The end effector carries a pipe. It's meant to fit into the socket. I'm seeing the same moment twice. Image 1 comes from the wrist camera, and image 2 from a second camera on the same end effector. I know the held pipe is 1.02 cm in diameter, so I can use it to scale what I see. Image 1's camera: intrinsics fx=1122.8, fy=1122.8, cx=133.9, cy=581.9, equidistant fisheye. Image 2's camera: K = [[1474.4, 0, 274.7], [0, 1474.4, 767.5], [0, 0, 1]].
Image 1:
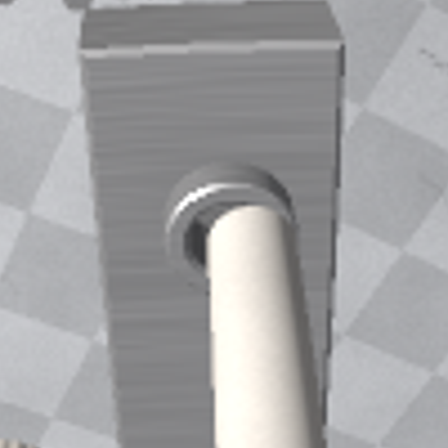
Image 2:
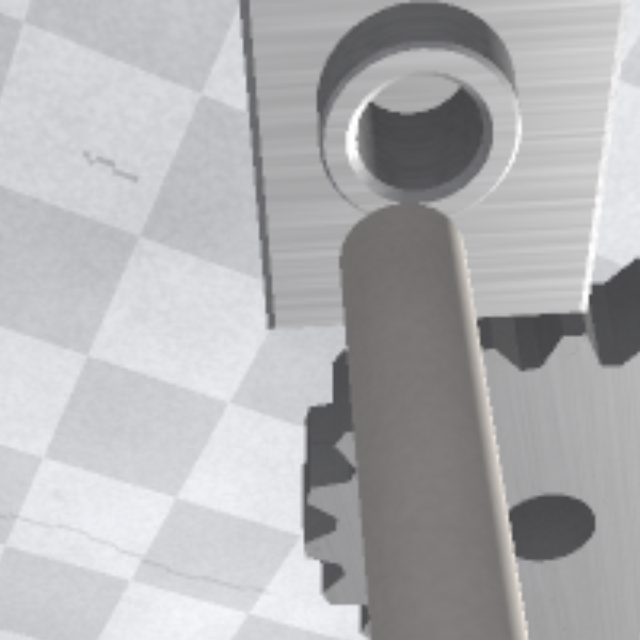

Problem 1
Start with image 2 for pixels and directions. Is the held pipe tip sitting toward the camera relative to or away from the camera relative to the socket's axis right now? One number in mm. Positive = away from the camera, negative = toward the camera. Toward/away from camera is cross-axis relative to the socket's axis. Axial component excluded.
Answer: 4.8
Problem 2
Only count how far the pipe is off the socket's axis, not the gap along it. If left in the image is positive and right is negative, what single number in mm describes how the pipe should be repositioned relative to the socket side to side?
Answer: -2.3 mm
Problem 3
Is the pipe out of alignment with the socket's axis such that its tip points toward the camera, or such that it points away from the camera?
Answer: Away
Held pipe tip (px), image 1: (252, 243)
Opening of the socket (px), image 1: (231, 242)
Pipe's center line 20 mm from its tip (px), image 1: (262, 351)
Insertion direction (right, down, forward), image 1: [0.00, -0.75, 0.66]
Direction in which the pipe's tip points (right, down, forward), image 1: [0.03, -0.77, 0.64]
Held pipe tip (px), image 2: (401, 258)
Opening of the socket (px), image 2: (419, 140)
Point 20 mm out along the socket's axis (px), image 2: (435, 301)
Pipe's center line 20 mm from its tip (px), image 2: (422, 425)
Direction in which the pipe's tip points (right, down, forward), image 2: [-0.03, -0.82, 0.58]
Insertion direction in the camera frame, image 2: [0.00, -0.84, 0.55]
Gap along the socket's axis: 8.5 mm
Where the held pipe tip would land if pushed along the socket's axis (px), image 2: (396, 194)
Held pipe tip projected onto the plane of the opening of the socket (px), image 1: (246, 208)
